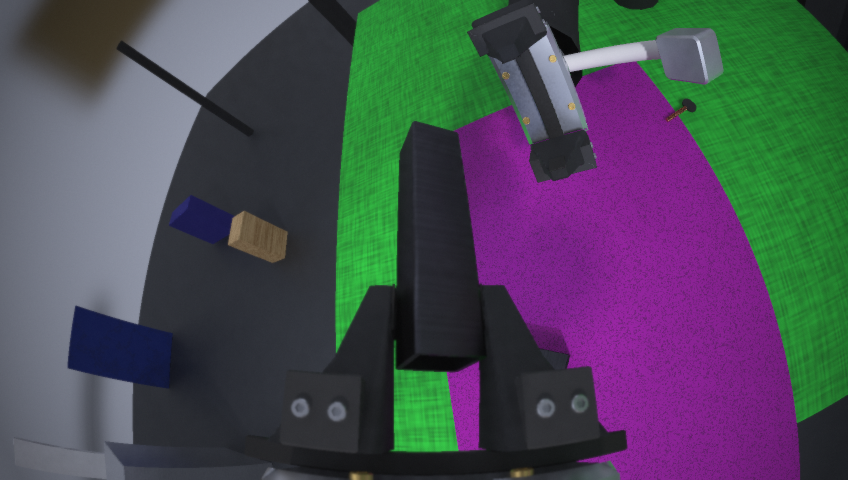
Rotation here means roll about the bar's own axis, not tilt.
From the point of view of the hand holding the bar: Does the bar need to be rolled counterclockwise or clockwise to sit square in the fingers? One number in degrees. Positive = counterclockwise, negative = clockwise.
19
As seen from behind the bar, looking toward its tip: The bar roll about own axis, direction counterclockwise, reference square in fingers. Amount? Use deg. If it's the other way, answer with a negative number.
-19
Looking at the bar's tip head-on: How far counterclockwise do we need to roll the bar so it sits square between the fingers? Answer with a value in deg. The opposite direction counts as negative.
-19
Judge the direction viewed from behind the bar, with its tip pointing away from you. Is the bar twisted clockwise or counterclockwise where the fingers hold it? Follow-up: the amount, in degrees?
Clockwise, 19°
